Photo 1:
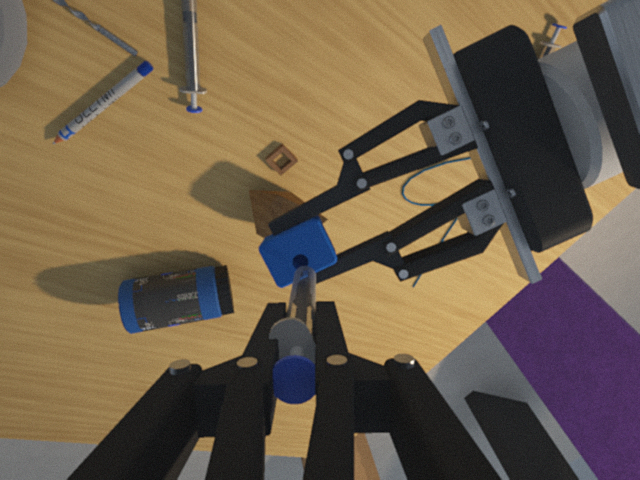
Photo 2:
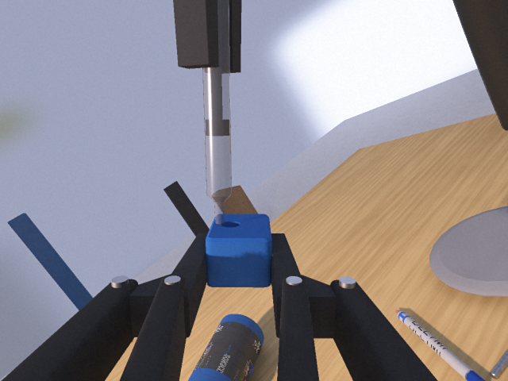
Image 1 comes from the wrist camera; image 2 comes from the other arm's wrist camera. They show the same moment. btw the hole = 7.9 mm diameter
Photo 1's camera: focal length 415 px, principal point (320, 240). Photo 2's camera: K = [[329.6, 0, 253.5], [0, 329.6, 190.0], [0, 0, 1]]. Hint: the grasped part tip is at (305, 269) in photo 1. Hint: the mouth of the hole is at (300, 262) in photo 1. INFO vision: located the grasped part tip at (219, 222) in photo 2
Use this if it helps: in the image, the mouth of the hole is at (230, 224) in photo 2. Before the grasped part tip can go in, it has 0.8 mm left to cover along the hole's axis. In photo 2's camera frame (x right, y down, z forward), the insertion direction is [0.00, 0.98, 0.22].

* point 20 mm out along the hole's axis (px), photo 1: (298, 273)
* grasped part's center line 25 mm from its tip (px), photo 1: (304, 284)
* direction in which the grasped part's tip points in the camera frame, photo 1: [-0.01, -0.19, 0.98]
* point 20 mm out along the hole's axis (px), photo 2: (229, 175)
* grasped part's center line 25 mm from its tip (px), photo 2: (218, 161)
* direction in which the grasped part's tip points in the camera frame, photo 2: [0.00, 0.98, 0.22]
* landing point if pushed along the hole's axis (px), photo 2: (219, 224)
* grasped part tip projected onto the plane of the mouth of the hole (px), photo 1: (305, 269)
